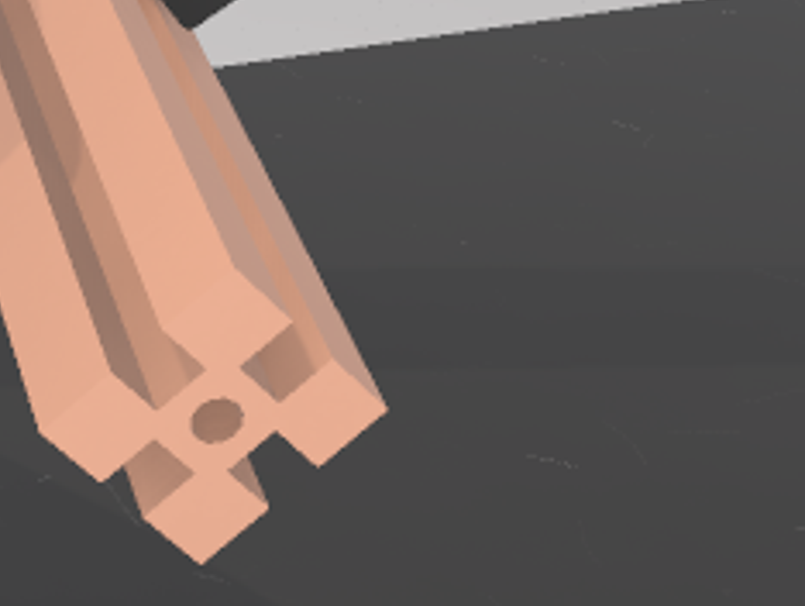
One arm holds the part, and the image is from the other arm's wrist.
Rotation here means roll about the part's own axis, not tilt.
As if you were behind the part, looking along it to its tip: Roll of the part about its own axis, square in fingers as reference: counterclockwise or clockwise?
clockwise
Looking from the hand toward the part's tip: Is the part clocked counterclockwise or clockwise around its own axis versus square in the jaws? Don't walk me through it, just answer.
clockwise
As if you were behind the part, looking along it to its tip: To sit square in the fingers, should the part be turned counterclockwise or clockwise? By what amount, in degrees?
counterclockwise, 8°
